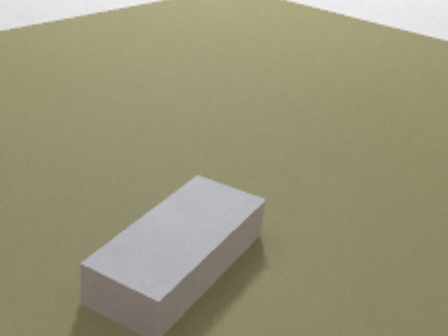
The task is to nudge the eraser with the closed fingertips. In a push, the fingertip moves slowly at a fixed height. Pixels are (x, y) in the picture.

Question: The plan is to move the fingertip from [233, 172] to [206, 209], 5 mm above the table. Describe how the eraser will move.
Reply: It slides along with almost no turn.
